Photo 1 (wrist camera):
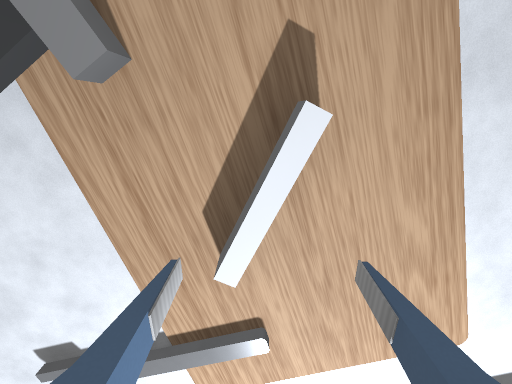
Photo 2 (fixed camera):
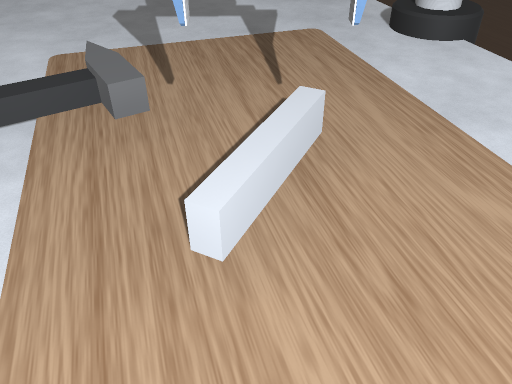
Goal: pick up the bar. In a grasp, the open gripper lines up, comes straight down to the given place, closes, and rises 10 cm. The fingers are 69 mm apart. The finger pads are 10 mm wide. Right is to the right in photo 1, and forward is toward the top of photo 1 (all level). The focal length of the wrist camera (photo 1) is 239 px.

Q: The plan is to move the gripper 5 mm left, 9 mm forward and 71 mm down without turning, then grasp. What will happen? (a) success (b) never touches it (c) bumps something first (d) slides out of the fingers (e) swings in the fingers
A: a

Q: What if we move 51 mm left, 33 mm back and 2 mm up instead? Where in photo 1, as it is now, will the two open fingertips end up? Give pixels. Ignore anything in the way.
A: (72, 332) and (229, 335)

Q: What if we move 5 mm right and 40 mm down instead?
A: (211, 222) and (336, 223)
